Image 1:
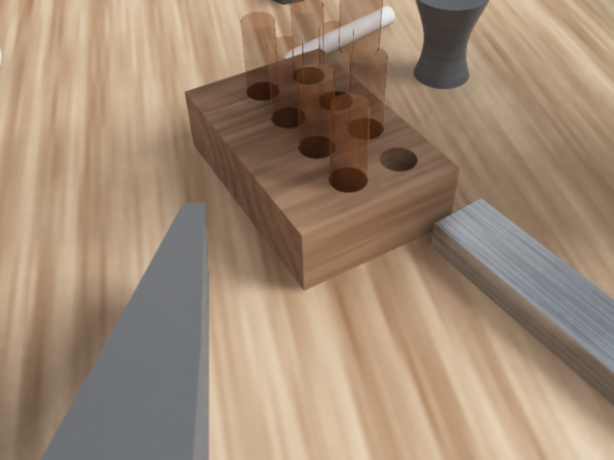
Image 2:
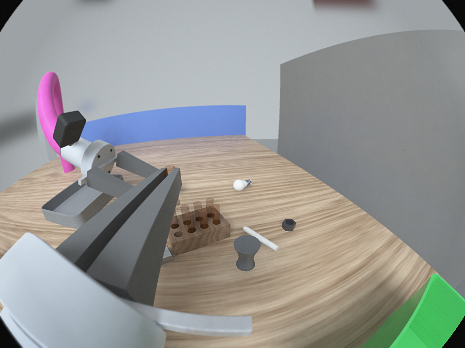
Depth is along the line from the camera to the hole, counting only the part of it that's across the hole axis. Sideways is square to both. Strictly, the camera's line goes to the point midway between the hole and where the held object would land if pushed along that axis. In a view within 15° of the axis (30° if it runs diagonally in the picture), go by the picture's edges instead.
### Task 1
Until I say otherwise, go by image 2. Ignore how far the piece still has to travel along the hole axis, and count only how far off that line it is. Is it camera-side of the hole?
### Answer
No.

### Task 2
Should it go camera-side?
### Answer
Yes.

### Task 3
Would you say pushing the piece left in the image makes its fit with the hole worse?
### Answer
No

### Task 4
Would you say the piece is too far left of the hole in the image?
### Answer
No

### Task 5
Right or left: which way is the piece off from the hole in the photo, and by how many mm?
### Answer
Right, 4 mm
